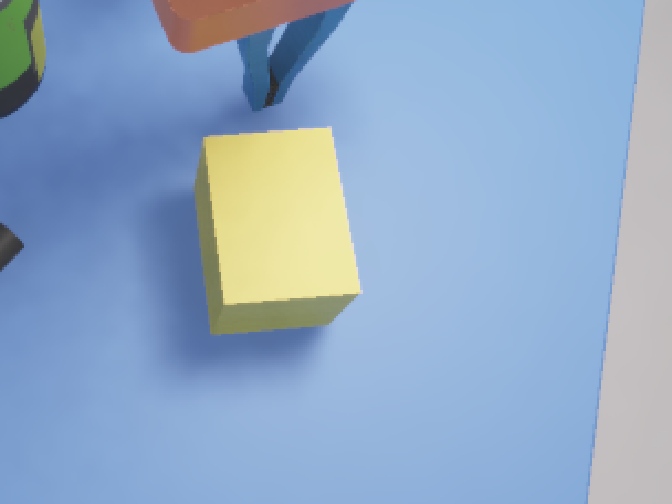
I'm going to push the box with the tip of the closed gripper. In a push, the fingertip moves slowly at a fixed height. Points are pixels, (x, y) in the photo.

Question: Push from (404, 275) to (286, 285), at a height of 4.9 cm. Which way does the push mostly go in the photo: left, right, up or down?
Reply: left

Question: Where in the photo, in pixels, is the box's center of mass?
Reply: (268, 234)

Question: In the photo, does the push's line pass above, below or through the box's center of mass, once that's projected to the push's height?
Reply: Below it

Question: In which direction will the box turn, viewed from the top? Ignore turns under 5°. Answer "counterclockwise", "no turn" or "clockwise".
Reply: clockwise
